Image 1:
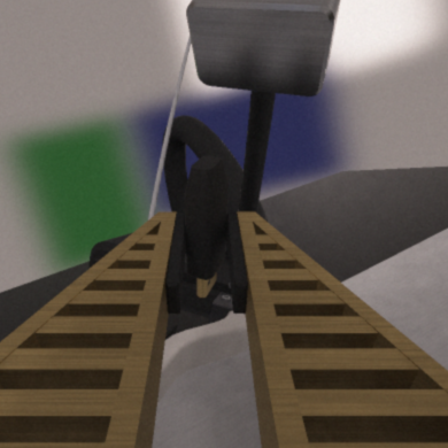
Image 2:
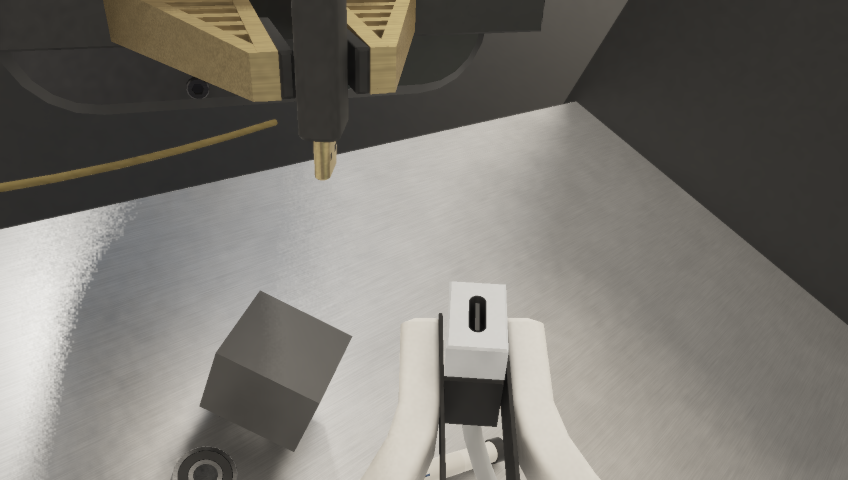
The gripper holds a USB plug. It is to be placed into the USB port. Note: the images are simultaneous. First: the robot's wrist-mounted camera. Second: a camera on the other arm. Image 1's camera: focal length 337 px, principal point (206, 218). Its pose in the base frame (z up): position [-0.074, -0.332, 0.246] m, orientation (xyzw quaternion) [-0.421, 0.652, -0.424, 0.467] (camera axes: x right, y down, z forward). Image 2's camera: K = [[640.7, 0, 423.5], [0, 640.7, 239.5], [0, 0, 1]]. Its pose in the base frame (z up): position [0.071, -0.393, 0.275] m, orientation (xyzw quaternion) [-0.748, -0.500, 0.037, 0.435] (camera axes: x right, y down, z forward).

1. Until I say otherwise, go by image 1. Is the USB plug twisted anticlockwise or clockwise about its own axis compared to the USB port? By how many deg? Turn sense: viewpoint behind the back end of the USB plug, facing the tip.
anticlockwise, 1°
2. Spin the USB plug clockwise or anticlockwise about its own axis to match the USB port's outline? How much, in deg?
clockwise, 1°
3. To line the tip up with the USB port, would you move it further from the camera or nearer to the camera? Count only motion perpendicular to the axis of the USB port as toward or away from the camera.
further
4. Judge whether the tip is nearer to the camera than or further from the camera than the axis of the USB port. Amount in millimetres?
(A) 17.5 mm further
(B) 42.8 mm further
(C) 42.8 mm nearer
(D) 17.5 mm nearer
D
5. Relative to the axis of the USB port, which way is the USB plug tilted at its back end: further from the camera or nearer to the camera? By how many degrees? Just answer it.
nearer, 9°
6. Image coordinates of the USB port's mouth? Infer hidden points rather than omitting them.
(129, 324)
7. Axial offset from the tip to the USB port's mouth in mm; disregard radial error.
25.7 mm
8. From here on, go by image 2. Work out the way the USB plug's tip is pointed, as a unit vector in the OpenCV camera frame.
[-0.04, 0.87, 0.50]
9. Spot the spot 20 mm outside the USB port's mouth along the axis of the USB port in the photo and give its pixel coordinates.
(486, 228)
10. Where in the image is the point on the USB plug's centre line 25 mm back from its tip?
(320, 10)
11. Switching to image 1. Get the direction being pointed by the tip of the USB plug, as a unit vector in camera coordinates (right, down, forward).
[0.00, 0.86, 0.50]
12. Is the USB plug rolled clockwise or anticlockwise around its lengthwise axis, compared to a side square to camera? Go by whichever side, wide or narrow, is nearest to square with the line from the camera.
clockwise
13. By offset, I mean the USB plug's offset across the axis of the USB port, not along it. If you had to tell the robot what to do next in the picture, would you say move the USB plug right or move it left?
I'd say move it left.
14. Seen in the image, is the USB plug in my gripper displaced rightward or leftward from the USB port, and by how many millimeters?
Rightward, 20.6 mm
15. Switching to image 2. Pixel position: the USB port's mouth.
(477, 313)
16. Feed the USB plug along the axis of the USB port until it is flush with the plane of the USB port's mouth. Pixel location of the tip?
(337, 283)
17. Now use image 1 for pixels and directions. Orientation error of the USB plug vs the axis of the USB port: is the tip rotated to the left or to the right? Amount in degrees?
right, 6°
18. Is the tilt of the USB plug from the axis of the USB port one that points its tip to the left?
no
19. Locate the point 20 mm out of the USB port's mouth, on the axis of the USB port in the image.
(130, 268)
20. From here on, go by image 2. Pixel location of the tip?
(326, 170)
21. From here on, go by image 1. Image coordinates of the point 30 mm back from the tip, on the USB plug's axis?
(207, 174)
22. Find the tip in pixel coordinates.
(206, 287)
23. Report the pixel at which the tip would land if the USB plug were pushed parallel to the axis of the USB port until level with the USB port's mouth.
(198, 367)
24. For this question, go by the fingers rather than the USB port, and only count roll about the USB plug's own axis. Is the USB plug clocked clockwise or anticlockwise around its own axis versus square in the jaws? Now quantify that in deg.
clockwise, 23°
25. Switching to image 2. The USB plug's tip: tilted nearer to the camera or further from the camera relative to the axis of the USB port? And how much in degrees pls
nearer, 11°
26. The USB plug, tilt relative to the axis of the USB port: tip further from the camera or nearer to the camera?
nearer
